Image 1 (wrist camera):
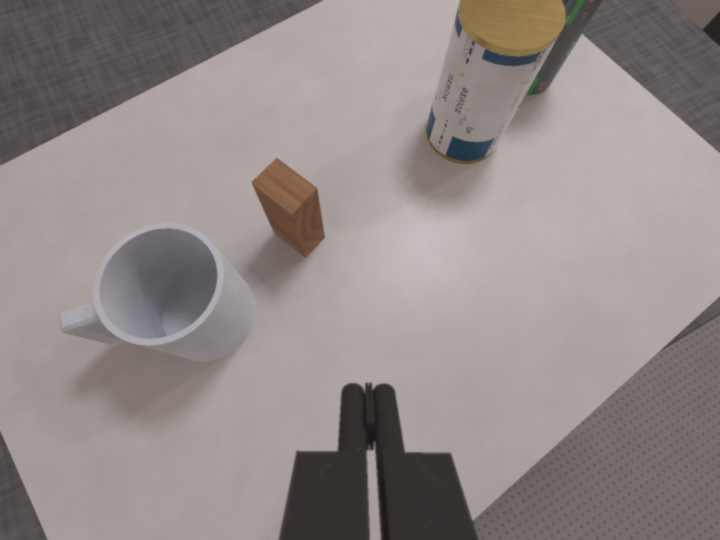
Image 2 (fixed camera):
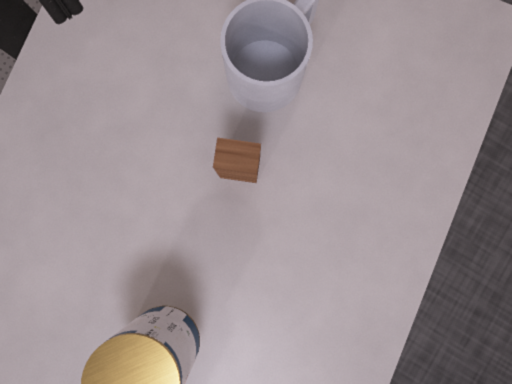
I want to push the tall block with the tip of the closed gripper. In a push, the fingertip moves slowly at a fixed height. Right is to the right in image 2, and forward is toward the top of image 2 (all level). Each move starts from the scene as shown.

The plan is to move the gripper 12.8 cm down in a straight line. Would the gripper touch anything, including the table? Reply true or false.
false

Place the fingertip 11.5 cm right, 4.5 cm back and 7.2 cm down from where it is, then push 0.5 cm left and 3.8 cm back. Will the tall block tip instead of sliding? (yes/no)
yes

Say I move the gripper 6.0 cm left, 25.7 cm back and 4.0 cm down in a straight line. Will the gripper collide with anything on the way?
No.
